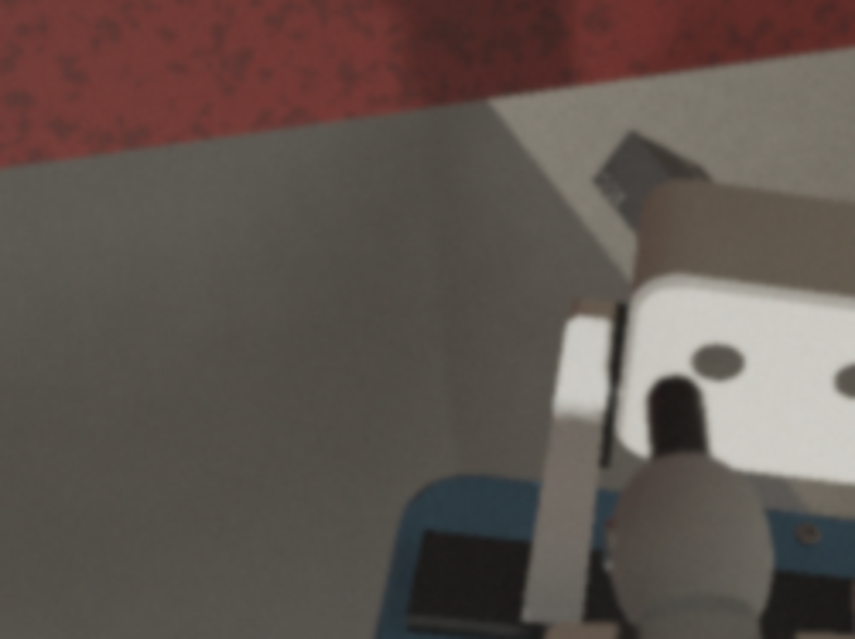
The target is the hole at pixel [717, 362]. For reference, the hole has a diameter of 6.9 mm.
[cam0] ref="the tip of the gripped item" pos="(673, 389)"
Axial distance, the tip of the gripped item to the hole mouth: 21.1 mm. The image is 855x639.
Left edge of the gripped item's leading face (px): (649, 390)
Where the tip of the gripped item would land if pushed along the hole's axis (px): (684, 240)
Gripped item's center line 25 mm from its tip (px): (695, 609)
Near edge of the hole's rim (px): (719, 342)

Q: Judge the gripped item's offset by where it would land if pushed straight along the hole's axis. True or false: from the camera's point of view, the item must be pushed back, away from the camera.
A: True

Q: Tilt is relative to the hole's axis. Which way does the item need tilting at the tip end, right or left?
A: Right

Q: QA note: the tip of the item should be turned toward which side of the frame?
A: Right
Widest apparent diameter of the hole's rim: 57 px
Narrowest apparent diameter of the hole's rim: 40 px
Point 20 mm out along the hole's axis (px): (711, 495)
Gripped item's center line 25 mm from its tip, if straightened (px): (658, 605)
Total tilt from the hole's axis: 8°
